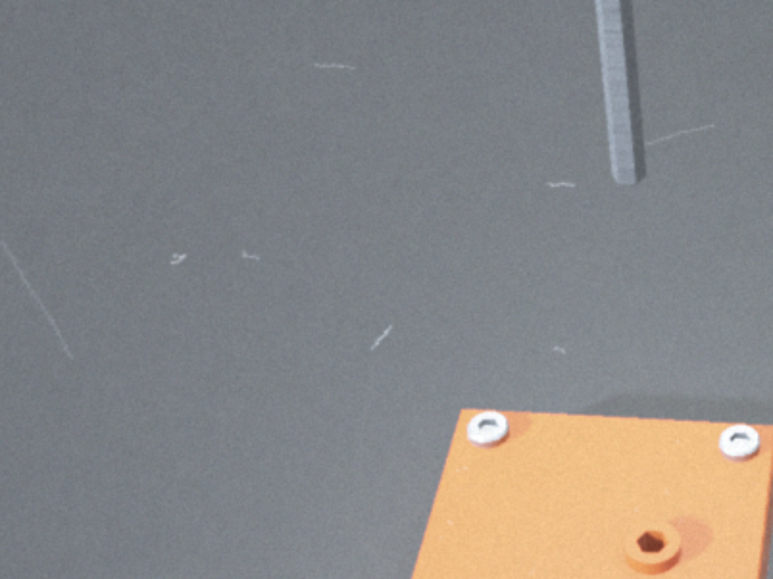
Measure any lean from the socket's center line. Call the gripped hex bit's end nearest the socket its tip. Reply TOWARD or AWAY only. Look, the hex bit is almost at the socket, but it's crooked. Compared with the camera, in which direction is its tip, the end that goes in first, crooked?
TOWARD

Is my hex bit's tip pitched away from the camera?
No.
